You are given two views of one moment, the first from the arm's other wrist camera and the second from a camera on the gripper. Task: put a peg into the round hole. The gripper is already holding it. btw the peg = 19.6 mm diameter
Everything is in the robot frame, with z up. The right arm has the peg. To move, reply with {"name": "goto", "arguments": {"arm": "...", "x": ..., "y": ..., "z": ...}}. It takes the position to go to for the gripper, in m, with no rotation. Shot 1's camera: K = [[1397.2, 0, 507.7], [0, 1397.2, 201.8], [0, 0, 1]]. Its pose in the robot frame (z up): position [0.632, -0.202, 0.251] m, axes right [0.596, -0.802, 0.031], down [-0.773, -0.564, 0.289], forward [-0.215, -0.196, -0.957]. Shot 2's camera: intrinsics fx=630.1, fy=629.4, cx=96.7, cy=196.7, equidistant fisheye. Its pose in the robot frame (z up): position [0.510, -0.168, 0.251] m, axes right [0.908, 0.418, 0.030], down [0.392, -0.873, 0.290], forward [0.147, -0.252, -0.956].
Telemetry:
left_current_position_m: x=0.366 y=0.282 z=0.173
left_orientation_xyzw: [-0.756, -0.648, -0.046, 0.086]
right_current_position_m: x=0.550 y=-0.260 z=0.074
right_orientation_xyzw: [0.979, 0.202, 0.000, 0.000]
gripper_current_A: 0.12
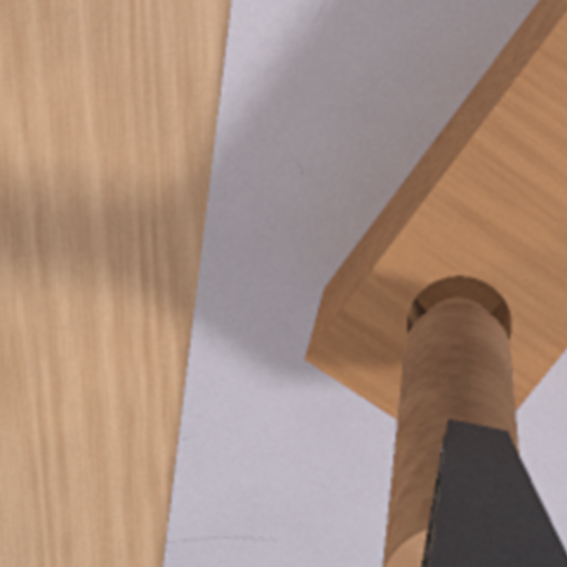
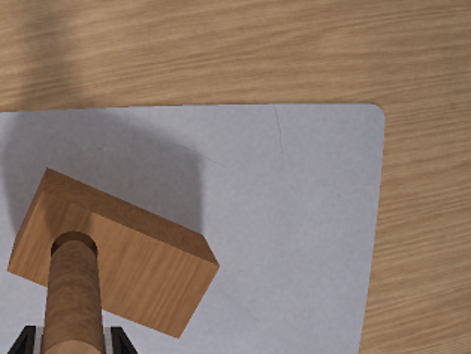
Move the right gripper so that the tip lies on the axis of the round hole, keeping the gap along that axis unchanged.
{"name": "goto", "arguments": {"arm": "right", "x": 0.550, "y": -0.260, "z": 0.074}}
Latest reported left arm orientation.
[-0.756, -0.648, -0.046, 0.086]
